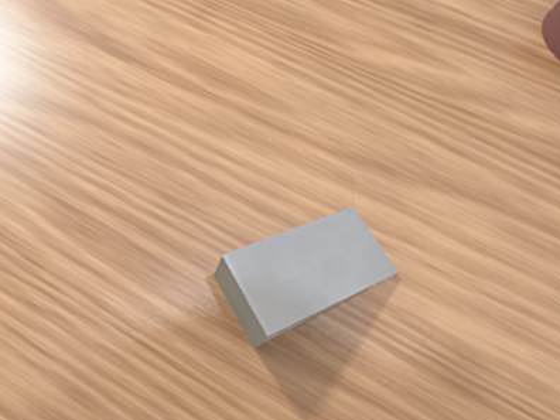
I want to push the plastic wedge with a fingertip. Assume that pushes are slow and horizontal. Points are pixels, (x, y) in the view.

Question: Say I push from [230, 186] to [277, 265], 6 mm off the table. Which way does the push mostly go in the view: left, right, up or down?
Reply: down

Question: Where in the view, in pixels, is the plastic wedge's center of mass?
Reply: [290, 278]

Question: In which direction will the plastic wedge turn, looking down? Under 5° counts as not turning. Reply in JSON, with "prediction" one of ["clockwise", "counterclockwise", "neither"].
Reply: {"prediction": "neither"}
